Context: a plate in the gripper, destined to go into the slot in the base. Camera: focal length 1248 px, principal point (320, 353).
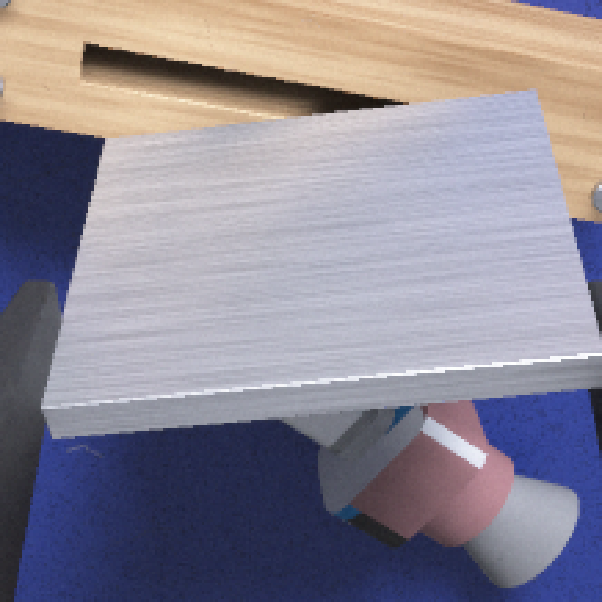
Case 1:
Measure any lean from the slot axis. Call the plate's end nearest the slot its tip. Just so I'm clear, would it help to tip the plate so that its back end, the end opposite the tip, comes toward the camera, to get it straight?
Yes

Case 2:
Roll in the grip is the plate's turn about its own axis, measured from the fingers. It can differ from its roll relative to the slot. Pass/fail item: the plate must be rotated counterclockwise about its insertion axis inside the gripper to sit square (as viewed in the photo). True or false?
False

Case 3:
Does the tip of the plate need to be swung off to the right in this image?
No.

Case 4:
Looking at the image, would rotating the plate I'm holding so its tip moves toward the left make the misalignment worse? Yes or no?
No

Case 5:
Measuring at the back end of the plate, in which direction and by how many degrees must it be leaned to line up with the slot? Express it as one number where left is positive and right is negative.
-8°

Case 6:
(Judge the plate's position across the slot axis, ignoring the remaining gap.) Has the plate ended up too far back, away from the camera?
Yes

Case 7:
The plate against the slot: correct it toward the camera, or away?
toward the camera

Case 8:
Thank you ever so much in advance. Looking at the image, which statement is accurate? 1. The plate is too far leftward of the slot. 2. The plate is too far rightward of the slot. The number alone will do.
2

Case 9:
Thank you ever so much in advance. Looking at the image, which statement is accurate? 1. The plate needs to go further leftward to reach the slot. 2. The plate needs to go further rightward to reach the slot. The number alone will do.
1

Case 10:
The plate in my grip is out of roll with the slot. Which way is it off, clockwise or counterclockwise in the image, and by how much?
Counterclockwise, by 21°.
